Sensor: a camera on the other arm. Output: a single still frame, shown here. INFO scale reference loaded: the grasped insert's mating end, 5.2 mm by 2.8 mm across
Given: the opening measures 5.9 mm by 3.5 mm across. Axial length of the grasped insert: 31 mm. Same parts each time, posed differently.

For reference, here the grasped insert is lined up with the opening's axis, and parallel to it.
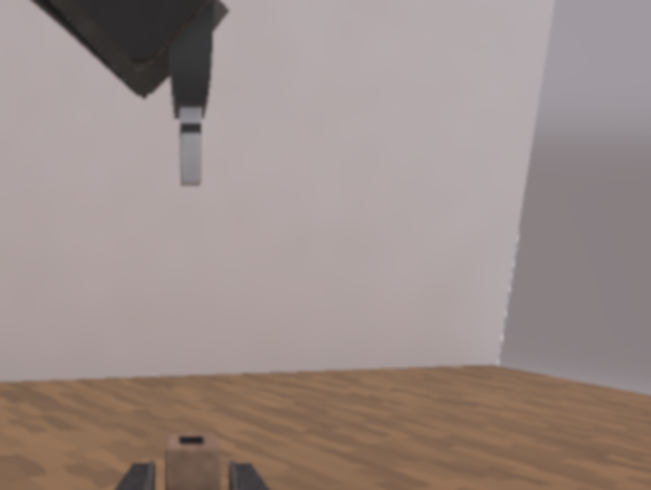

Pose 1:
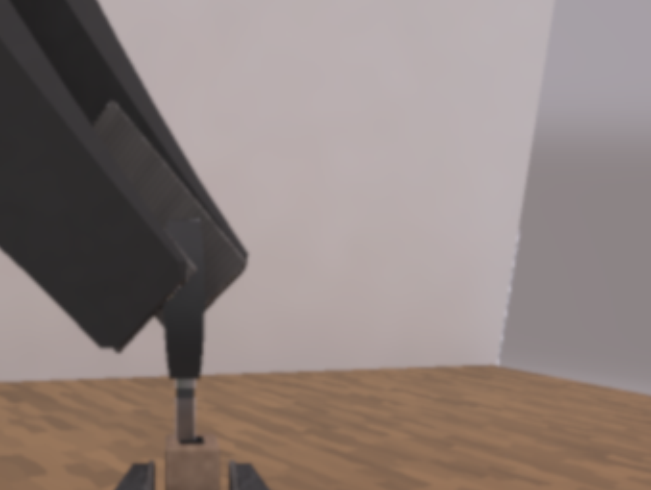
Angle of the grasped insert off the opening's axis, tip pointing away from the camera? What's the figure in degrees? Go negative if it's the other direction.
4
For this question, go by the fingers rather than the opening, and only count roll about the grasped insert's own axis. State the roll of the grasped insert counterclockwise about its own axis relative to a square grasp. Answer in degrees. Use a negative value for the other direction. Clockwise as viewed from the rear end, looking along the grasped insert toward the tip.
29
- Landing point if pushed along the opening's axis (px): [185, 438]

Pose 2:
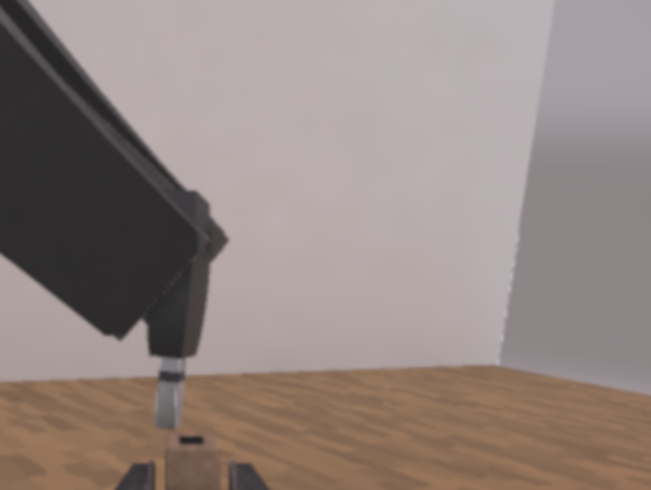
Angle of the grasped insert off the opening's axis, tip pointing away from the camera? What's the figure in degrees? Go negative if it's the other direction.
-3
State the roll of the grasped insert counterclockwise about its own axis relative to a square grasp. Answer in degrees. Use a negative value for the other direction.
1
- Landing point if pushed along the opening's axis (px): [167, 449]
